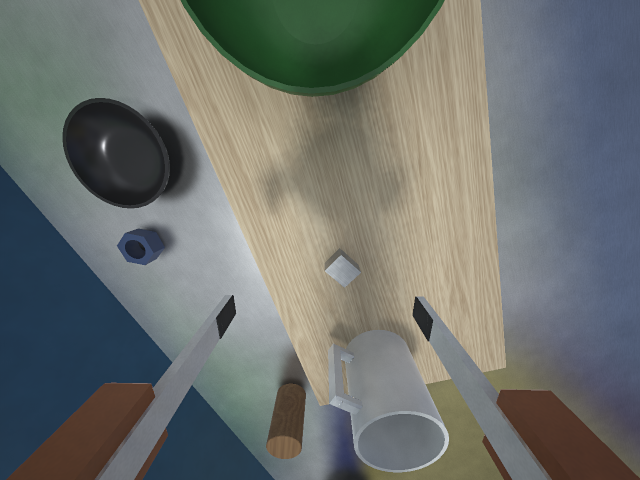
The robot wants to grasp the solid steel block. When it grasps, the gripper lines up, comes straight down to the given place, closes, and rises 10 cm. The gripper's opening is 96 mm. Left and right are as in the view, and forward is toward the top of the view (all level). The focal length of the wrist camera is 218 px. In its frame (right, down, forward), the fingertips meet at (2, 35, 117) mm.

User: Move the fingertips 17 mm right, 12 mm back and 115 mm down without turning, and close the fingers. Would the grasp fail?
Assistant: Yes.
